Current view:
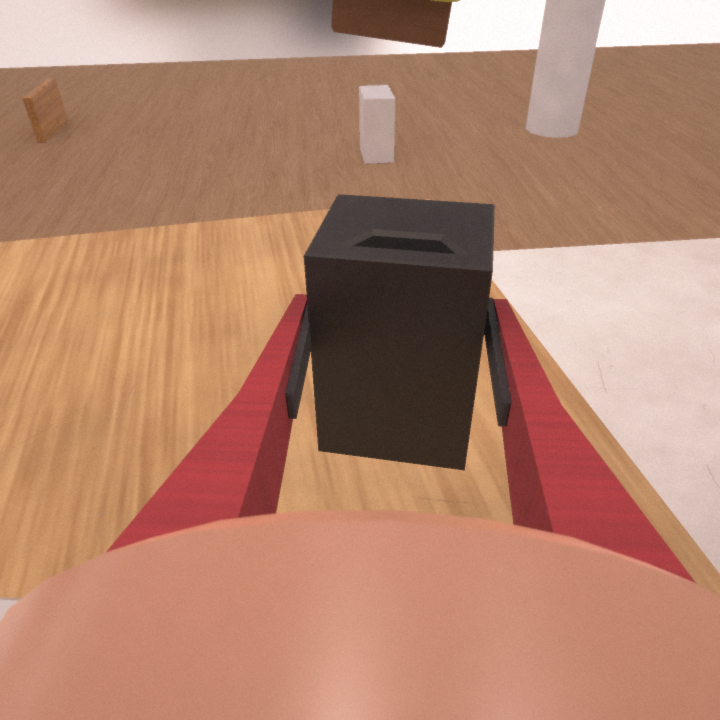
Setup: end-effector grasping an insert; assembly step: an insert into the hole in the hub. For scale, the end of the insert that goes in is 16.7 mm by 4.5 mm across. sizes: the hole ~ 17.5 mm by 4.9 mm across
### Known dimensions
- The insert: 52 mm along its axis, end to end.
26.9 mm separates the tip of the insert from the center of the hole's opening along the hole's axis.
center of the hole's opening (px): (404, 240)
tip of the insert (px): (389, 37)
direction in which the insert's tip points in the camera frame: [-0.10, 0.78, 0.62]
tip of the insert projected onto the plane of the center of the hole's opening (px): (386, 209)
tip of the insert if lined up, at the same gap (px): (412, 54)
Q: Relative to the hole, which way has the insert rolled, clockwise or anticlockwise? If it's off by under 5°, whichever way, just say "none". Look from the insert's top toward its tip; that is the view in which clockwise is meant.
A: none
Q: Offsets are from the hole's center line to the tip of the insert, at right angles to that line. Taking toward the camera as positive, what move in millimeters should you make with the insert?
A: 11.7 mm
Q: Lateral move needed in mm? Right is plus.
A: 3.2 mm
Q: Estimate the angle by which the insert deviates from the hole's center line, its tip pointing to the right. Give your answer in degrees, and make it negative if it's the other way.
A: -6
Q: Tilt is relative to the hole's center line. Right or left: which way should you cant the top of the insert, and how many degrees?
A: Left, 6 degrees
